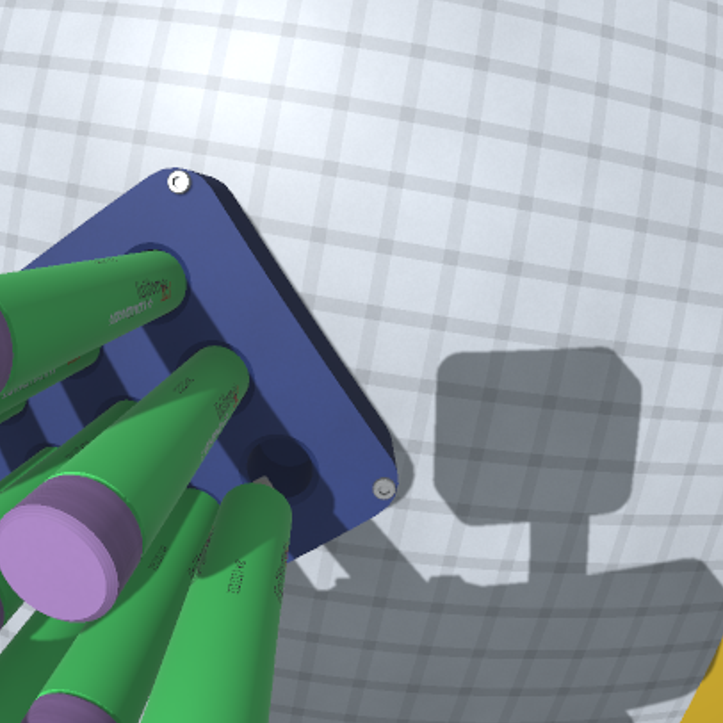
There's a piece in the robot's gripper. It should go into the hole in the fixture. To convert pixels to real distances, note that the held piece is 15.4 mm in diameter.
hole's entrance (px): [278, 471]
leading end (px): [264, 479]
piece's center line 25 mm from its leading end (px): [252, 527]
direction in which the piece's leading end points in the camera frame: [-0.04, 0.00, 1.00]
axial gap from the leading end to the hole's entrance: 1.4 mm
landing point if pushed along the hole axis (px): [265, 476]
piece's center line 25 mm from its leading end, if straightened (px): [248, 526]

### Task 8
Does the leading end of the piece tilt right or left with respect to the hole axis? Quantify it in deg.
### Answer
2.1° left

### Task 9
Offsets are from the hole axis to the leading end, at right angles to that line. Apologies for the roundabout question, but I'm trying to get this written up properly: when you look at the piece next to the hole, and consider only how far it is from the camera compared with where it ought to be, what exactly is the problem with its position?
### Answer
It's too far from the camera
